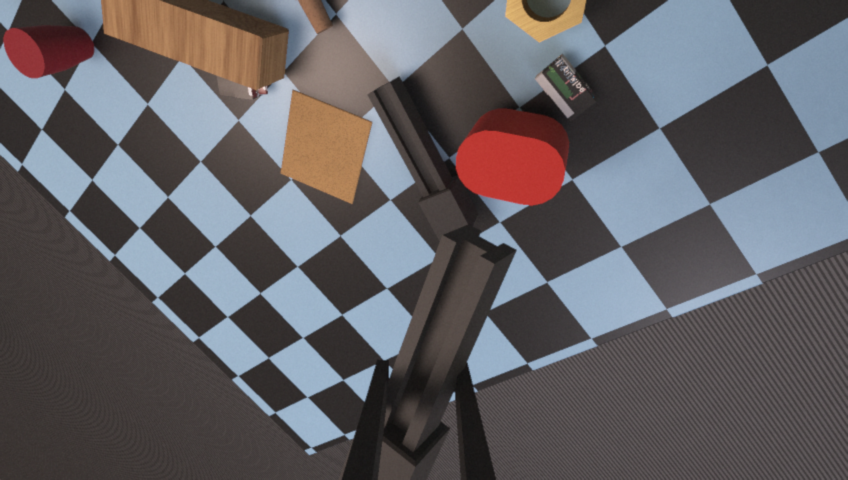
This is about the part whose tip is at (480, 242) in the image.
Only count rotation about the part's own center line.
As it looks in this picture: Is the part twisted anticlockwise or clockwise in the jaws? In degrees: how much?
clockwise, 32°
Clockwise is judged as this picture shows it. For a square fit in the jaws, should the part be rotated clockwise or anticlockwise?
anticlockwise
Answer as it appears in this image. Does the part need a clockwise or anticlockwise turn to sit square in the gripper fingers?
anticlockwise
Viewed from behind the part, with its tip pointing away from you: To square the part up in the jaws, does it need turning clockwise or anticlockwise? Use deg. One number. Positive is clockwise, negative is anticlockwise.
32
